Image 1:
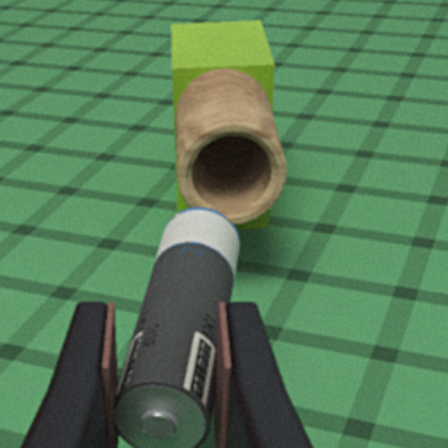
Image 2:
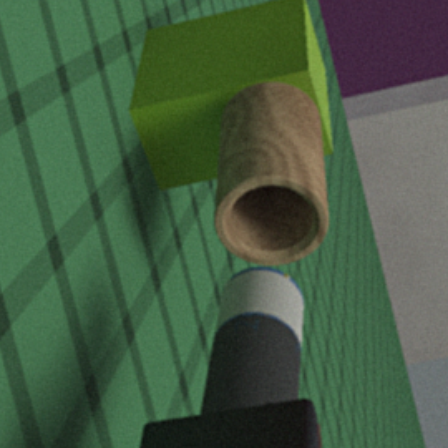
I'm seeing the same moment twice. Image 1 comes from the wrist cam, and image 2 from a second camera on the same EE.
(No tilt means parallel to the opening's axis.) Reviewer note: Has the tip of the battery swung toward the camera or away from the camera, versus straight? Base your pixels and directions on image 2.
The tip has swung 8° away from the camera.
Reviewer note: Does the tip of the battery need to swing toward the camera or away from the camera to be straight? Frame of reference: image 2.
The tip needs to swing 8° toward the camera.
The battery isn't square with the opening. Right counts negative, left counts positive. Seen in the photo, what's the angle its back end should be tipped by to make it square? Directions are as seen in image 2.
-4°
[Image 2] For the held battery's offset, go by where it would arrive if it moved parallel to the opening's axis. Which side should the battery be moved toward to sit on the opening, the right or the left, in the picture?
right
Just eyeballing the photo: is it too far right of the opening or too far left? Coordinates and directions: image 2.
It's too far left.
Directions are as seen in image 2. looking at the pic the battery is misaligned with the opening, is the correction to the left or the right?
to the right
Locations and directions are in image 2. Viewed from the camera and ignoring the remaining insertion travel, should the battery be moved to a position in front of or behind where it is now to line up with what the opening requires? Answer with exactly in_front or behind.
behind
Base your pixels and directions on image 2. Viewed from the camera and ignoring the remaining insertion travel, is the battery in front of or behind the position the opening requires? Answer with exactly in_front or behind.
in_front
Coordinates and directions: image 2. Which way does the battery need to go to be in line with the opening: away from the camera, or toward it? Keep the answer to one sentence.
It needs to go away from the camera.
